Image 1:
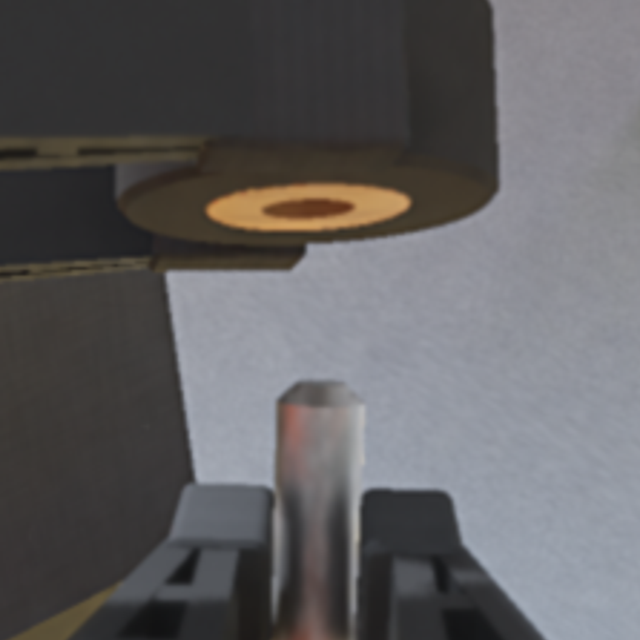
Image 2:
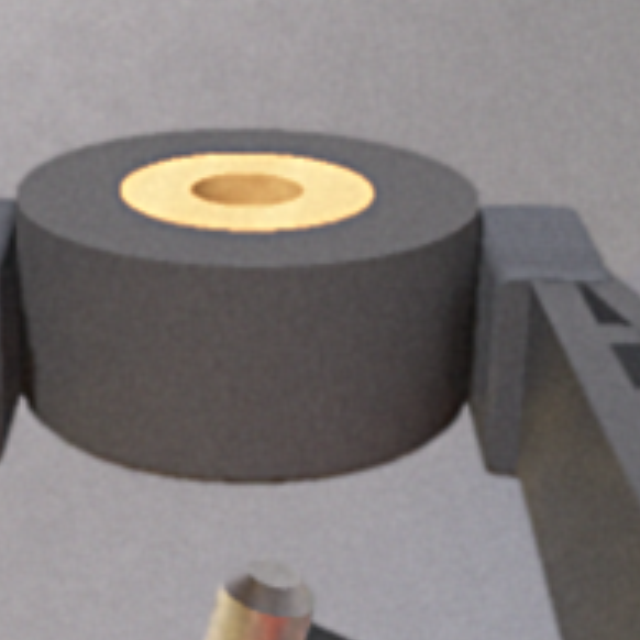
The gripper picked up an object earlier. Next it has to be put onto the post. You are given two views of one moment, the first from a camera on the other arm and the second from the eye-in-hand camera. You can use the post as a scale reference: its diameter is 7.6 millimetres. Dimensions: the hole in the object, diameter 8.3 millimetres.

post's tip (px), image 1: [320, 382]
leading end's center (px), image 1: [308, 209]
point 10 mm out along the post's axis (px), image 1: [324, 263]
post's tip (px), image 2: [273, 573]
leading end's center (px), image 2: [243, 391]
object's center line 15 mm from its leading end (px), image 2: [246, 199]
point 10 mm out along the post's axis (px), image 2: [306, 459]
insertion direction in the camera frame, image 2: [-0.23, 0.91, 0.33]
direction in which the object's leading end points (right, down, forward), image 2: [0.00, 0.93, 0.36]
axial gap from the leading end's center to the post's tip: 14.4 mm
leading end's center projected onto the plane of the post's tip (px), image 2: [198, 558]
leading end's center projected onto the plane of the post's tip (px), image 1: [303, 375]

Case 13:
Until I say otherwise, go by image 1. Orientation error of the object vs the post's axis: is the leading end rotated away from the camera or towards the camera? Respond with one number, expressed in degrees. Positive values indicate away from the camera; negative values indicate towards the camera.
-13

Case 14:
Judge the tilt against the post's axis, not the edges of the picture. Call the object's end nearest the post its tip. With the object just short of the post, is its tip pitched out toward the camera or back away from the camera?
Out toward the camera

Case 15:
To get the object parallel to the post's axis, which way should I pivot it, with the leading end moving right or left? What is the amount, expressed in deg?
left, 4 deg

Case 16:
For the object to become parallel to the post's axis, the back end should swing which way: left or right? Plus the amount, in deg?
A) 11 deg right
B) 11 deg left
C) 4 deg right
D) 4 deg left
C

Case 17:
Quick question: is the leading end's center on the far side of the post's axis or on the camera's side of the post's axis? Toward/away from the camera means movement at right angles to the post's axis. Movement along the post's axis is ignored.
far side

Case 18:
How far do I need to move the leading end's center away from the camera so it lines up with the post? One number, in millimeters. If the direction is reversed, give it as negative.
-5.8

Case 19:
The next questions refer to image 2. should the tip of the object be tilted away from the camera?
no

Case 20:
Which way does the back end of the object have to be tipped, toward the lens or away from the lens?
Away from the lens
